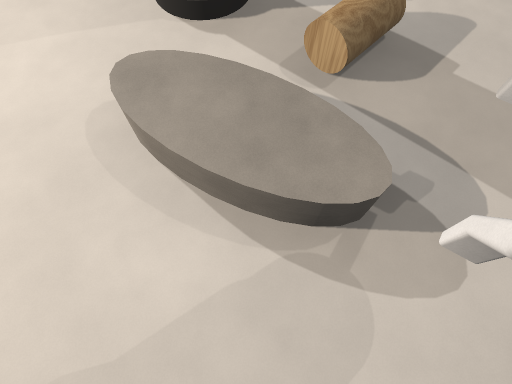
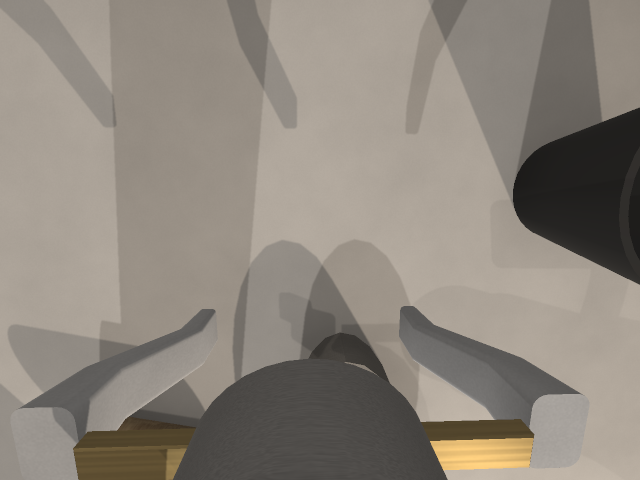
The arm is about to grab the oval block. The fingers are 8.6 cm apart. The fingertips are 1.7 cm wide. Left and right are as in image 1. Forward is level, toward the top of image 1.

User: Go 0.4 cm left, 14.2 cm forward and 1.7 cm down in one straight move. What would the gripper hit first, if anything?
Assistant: Nothing
